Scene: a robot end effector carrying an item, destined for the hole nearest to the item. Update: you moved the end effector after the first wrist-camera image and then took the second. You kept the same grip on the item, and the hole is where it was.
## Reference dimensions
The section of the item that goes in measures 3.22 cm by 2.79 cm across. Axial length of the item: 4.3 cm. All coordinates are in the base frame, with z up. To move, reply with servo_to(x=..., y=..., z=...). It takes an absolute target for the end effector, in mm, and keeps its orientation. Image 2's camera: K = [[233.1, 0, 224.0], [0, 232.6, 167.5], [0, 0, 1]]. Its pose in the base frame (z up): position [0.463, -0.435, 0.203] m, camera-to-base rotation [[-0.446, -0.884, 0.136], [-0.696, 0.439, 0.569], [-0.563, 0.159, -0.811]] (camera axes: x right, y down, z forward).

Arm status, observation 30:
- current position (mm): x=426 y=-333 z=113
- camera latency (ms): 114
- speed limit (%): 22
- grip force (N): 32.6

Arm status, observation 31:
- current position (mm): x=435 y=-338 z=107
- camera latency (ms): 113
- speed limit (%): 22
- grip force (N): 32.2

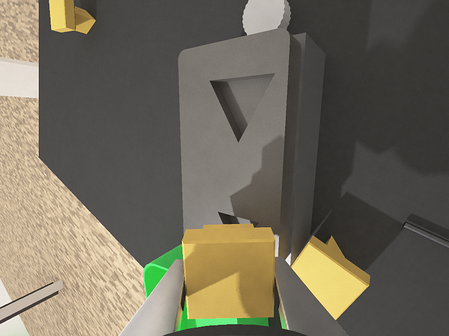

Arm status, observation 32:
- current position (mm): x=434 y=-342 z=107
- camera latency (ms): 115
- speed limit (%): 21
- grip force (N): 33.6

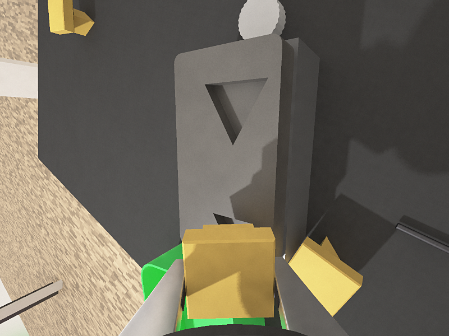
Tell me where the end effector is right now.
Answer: x=434 y=-342 z=107
